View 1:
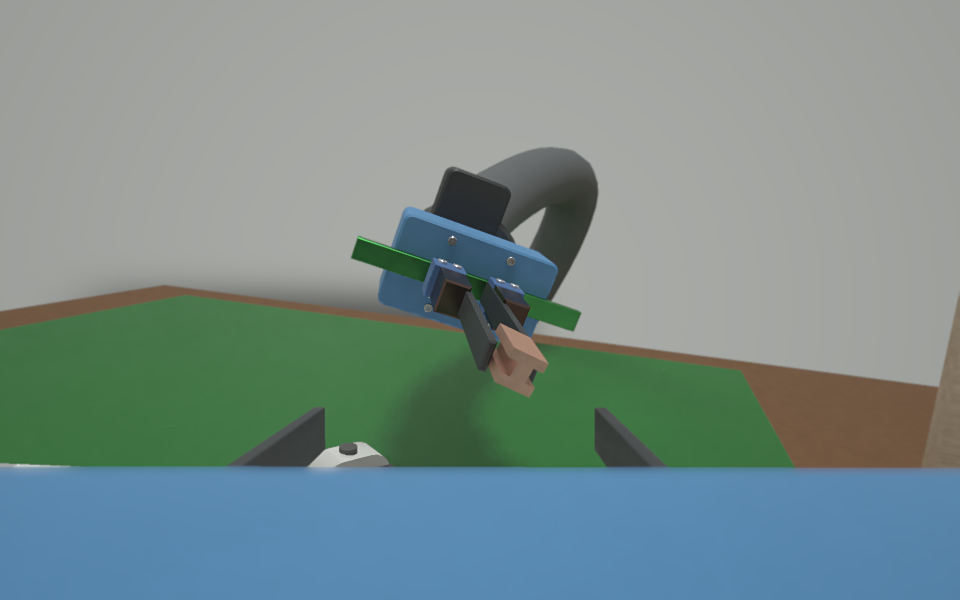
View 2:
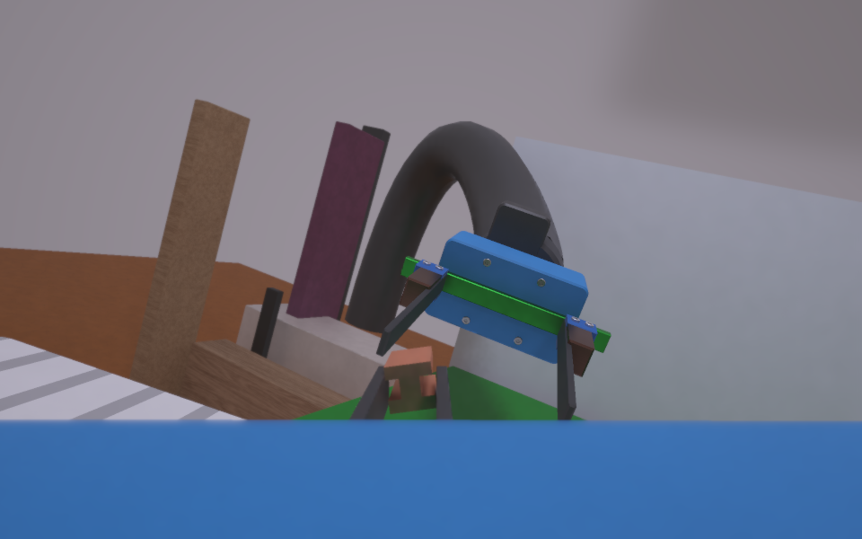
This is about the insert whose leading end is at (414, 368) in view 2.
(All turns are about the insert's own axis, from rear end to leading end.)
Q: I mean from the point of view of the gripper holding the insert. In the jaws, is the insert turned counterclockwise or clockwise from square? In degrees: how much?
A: 8° counterclockwise
